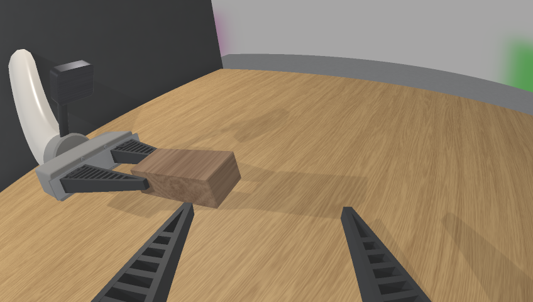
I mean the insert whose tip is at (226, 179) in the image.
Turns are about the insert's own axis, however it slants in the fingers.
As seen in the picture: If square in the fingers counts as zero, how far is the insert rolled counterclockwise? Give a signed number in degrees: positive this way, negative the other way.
6.8

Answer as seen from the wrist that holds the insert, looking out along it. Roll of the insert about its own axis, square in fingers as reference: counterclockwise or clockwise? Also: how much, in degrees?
clockwise, 6.8°

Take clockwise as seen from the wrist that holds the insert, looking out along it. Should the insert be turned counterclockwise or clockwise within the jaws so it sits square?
counterclockwise
